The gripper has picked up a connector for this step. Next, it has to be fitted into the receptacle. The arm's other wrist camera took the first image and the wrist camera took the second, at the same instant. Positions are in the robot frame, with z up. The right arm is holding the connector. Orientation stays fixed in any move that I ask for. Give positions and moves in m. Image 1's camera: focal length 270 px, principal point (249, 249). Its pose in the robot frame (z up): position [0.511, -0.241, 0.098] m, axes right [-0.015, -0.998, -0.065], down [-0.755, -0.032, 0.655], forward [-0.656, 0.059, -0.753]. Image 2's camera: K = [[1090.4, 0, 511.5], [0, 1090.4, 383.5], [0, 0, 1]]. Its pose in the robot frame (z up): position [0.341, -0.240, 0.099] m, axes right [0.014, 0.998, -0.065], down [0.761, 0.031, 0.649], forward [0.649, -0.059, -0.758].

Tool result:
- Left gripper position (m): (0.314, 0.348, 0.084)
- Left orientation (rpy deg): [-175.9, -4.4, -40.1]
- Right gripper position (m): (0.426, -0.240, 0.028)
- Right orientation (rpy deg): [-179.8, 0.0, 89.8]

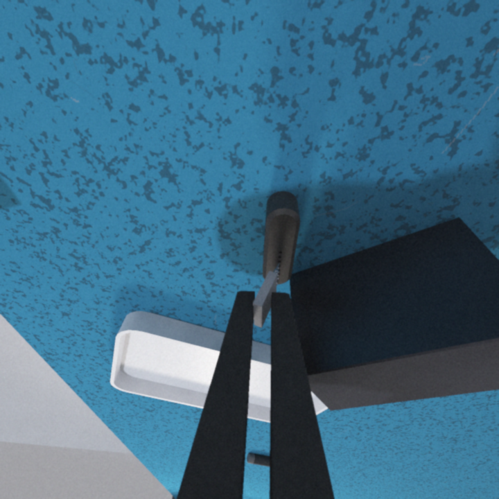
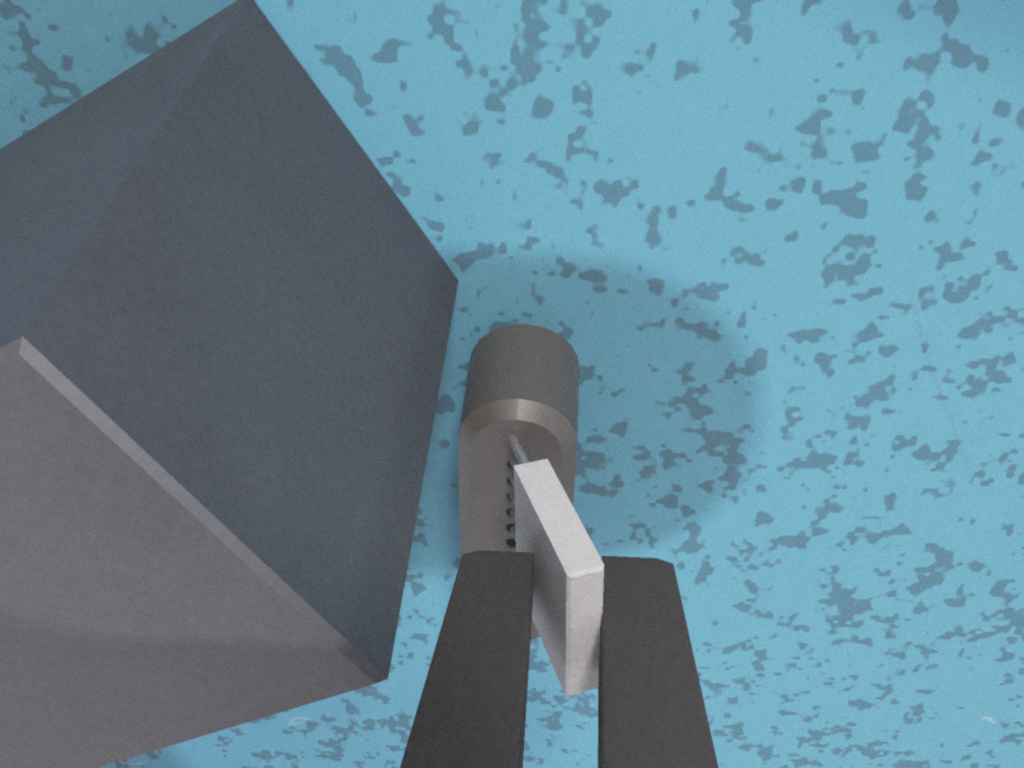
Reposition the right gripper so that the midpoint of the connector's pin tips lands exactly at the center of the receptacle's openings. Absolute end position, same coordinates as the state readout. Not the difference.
(0.430, -0.240, 0.027)
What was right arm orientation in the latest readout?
[-179.8, 0.0, 89.8]
